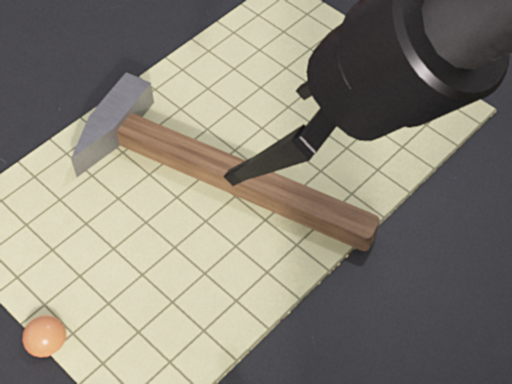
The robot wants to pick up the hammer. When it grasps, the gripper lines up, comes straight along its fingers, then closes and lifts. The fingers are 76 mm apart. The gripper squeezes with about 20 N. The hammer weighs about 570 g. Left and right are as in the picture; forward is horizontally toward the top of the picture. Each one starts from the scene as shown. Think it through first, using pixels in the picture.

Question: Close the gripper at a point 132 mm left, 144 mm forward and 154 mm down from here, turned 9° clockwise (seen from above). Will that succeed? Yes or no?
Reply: Open fingertips: (86, 143) and (149, 95)
Their height above the table: 19 mm
Way in: a finger hits the hammer at (91, 143).
Answer: No

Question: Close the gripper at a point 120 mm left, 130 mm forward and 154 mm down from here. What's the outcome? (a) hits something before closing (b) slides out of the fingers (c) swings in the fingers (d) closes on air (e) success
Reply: Open fingertips: (103, 159) and (156, 103)
Their height above the table: 18 mm
Way in: clear.
The fingers overlap it by 5 mm from their tips.
Width at the pads: 25 mm
Once gripped, the pads press on it head-on.
Weight: about 570 g
Center of mass: (130, 126)
The pads can hold that.
Answer: e

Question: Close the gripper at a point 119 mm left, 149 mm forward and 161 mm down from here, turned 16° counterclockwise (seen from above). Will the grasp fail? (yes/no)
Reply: Open fingertips: (118, 150) and (149, 89)
Their height above the table: 12 mm
Way in: clear.
The fingers overlap it by 13 mm from their tips.
Width at the pads: 62 mm
Once gripped, the pads press on it about 10° from head-on.
Weight: about 570 g
Center of mass: (130, 126)
The pads can hold that.
Answer: no

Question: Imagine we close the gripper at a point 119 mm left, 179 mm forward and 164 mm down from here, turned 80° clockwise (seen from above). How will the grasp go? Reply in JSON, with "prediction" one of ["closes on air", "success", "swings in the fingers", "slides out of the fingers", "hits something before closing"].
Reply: Open fingertips: (101, 85) and (173, 109)
Their height above the table: 8 mm
Way in: clear.
The fingers overlap it by 26 mm from their tips.
Width at the pads: 28 mm
Once gripped, the pads press on it about 5° from head-on.
Weight: about 570 g
Center of mass: (130, 126)
The pads can hold that.
Answer: {"prediction": "success"}
